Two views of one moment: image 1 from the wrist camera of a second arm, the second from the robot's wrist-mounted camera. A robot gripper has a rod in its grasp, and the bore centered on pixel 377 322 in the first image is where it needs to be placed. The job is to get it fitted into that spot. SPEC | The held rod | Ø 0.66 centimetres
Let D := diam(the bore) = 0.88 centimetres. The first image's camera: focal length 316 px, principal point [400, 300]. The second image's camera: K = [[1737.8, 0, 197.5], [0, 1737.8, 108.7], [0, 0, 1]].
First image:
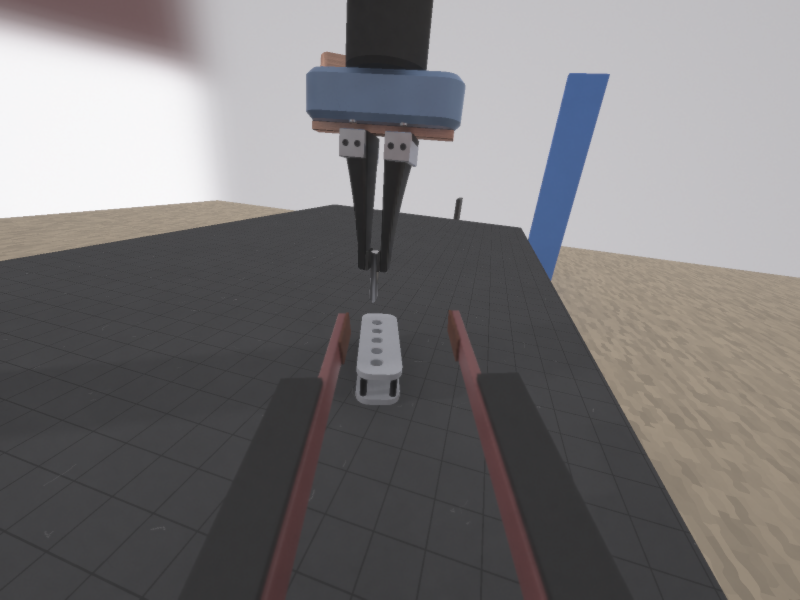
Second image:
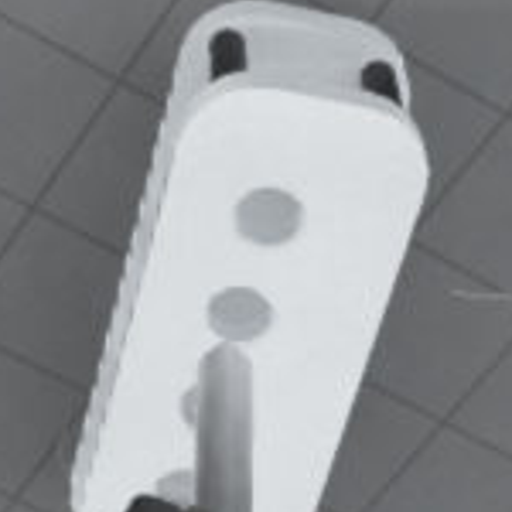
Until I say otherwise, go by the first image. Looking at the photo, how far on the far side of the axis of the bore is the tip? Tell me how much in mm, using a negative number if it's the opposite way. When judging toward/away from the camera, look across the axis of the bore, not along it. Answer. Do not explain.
-5
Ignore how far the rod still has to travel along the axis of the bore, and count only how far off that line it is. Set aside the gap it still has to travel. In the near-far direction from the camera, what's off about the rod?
It's too near the camera.
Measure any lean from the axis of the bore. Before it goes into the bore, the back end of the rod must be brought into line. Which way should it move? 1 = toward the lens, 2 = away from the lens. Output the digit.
2
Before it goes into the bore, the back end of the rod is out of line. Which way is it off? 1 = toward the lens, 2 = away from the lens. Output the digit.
1
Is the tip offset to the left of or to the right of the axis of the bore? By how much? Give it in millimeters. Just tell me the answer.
5 mm left
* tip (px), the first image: [373, 301]
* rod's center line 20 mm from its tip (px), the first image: [374, 280]
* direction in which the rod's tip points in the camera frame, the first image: [-0.09, 0.88, 0.47]
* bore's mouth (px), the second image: [268, 219]
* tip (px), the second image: [225, 346]
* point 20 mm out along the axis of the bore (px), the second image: [274, 309]
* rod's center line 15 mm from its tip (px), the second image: [223, 437]
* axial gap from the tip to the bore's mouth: 22 mm
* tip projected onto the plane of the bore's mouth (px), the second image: [223, 246]
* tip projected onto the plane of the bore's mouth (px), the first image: [371, 324]
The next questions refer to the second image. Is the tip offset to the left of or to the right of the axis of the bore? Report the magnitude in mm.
6 mm left
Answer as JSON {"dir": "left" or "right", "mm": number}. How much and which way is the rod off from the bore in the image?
{"dir": "left", "mm": 6}
